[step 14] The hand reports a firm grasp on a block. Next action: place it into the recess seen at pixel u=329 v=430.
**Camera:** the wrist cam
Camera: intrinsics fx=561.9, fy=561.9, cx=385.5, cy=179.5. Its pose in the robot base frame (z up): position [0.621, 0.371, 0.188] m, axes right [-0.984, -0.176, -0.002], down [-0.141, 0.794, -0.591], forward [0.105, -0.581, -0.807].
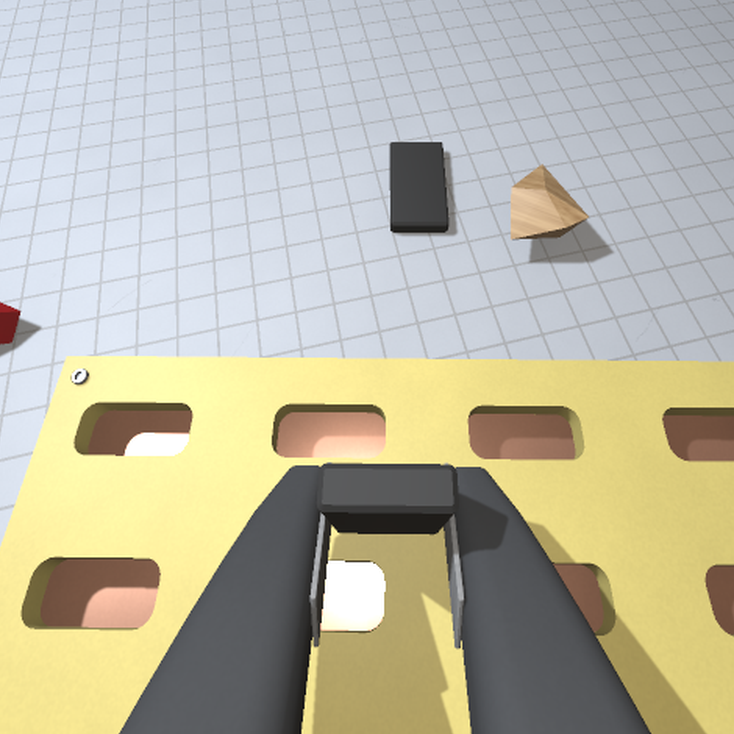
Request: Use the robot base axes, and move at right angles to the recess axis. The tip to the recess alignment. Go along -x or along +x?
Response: +x
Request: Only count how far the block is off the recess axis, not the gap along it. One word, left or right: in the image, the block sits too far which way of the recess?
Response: right
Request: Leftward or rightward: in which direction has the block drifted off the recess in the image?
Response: Rightward
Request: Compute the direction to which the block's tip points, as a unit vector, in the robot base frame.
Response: [0.00, 0.00, -1.00]
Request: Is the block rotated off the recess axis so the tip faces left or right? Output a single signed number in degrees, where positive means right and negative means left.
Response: 0.0
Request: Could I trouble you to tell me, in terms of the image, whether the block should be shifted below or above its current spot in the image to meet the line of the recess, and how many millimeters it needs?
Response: Above, 18 mm
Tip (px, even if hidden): (387,515)
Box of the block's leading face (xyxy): [339, 501, 435, 529]
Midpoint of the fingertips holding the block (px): (387,484)
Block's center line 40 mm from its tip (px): (387,488)
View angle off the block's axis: 5.4°
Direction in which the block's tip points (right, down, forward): [0.00, 0.59, 0.81]
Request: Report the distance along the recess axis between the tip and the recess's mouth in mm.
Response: Unclear from nearly end-on: roughly 2 to 18 mm. A side view would help.
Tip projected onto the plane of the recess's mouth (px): (387,517)
